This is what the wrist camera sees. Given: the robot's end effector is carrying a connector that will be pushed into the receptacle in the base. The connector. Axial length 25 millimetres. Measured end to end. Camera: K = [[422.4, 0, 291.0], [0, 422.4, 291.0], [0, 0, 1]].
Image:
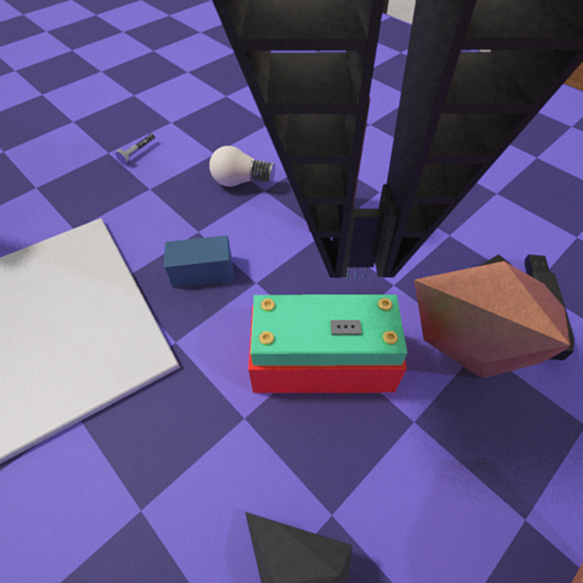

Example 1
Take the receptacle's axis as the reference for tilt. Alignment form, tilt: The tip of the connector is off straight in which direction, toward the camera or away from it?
The tip is off straight by 6° toward the camera.
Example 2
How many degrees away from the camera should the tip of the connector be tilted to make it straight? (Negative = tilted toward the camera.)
6°
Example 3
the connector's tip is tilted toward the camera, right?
yes
